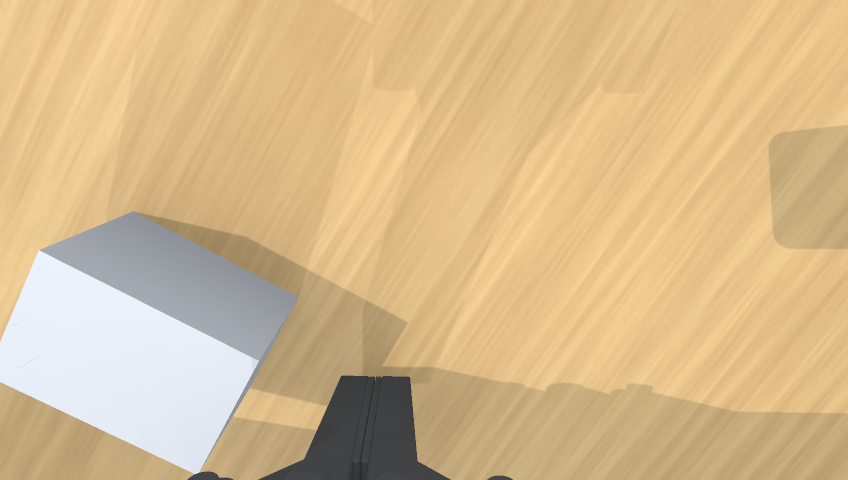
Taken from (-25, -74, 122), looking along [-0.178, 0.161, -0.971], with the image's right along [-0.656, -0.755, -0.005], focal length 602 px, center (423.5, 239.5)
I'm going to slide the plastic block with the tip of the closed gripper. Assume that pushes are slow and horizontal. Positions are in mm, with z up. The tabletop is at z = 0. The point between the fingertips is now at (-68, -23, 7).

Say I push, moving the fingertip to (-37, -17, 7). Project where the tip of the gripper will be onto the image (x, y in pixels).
(254, 325)

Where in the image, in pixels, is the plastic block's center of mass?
(162, 331)

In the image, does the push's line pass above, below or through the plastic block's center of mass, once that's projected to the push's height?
Above it

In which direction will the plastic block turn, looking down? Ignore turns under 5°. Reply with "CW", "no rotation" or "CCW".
CCW
